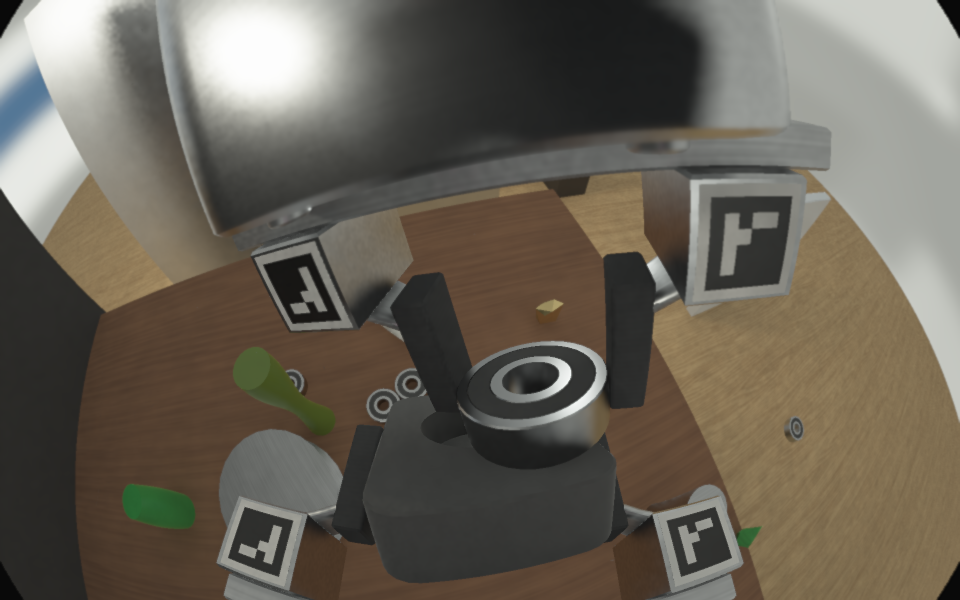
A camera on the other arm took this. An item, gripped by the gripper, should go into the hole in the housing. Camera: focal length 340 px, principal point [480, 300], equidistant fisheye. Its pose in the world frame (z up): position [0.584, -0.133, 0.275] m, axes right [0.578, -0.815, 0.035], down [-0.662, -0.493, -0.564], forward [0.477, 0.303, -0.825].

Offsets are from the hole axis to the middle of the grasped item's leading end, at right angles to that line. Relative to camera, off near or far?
Near
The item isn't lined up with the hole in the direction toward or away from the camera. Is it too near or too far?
Too near
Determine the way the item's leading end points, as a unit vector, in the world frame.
[-0.34, -0.55, -0.76]
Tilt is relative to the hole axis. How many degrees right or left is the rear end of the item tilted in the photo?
7° left.
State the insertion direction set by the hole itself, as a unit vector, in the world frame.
[-0.59, -0.56, -0.58]
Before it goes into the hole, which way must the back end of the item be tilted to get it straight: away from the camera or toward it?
The back end must be tilted 17° away from the camera.
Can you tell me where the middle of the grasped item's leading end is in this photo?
[538, 416]
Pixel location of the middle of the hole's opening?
[482, 419]
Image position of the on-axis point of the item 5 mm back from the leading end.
[534, 396]
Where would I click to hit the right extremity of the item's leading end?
[606, 400]
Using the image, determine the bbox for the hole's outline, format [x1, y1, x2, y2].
[420, 399, 545, 447]
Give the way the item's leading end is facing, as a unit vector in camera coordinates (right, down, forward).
[0.23, 0.93, 0.30]
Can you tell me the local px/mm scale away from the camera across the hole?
1.5
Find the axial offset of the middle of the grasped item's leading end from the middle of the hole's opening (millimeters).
4.6 mm
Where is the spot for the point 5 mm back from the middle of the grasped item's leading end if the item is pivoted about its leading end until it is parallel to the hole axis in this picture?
[536, 393]
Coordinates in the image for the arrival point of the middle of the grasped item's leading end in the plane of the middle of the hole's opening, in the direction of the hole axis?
[539, 436]
